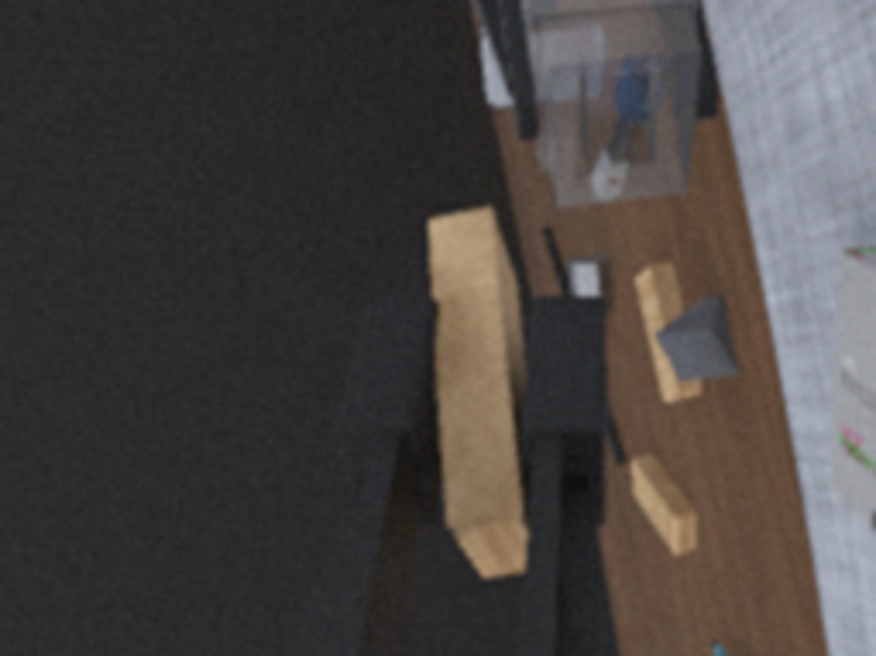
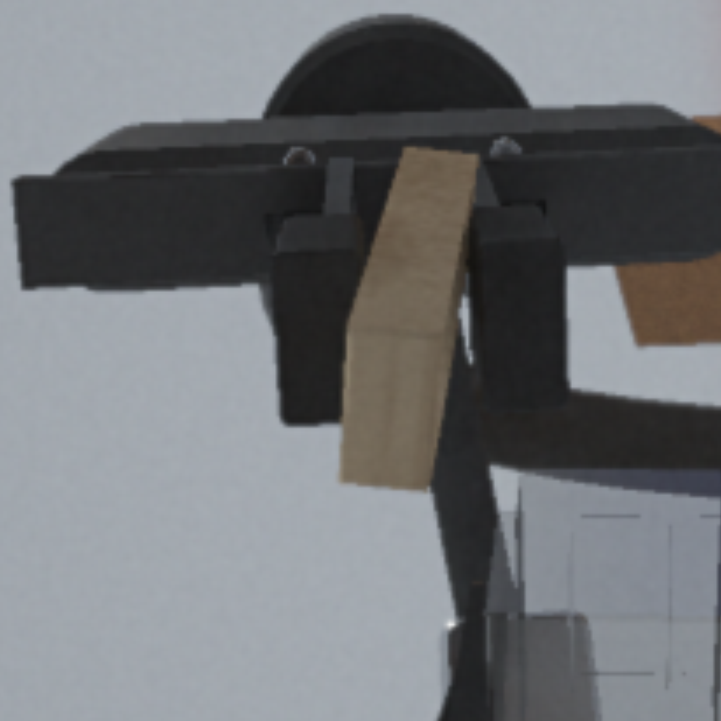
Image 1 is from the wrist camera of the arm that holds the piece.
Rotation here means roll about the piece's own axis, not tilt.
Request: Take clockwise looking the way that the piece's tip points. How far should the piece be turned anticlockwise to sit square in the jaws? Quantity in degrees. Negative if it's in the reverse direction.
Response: -6

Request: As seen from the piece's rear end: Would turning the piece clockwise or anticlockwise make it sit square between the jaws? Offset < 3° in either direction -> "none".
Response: clockwise

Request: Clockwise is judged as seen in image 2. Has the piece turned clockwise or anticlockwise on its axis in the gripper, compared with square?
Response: clockwise

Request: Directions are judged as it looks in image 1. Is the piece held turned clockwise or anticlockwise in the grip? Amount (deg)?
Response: 6° anticlockwise
